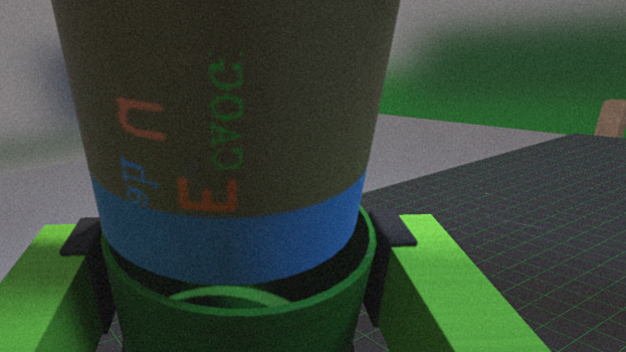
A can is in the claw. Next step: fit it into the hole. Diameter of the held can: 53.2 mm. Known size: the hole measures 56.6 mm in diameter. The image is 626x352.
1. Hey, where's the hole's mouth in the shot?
[238, 221]

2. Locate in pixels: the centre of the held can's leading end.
[228, 212]

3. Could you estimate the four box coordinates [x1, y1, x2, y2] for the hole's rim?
[108, 165, 369, 308]

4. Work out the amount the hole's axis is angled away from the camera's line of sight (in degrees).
57.9

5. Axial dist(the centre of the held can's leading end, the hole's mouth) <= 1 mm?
No

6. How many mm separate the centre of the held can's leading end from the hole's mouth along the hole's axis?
2.9 mm

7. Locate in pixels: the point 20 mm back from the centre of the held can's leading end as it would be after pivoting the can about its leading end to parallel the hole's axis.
[227, 119]

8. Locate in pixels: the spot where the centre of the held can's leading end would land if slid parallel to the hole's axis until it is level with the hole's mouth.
[228, 223]

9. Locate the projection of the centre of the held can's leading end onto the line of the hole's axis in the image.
[238, 209]

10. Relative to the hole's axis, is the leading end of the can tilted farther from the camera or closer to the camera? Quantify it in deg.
0.0°

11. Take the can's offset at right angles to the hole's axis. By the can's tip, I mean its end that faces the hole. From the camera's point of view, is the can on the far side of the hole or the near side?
The near side

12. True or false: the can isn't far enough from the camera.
True

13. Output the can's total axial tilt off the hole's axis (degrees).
0.1
